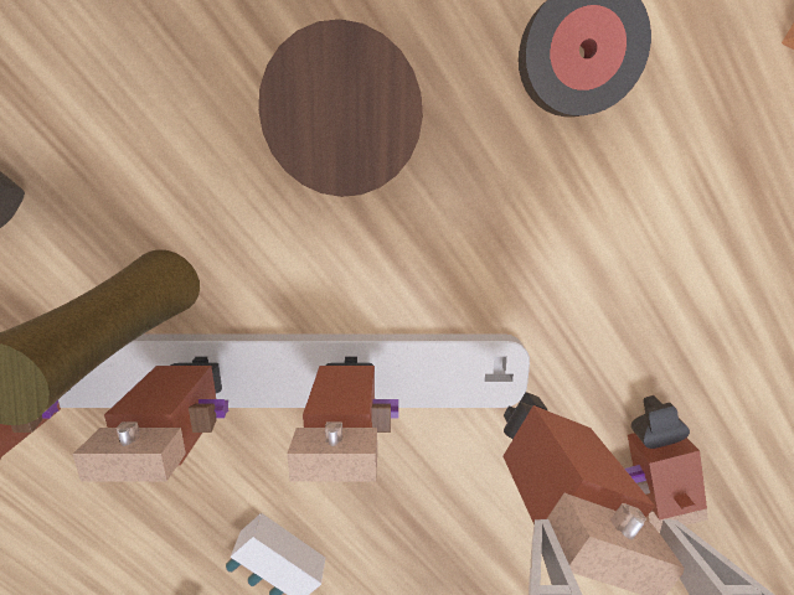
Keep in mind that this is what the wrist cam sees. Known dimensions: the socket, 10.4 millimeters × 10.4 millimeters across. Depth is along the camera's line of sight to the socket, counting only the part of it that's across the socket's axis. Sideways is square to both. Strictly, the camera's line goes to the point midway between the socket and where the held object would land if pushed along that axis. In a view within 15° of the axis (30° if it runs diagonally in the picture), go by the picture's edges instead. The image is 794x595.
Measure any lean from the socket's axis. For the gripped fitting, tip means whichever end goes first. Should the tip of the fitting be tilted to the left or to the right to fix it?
The tip should be tilted to the right.
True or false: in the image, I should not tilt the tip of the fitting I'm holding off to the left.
True
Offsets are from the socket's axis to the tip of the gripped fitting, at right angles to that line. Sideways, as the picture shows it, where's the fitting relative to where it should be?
Too far right
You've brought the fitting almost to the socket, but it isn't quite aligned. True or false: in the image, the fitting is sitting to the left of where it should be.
False
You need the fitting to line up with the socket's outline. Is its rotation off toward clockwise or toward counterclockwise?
It's off toward clockwise.
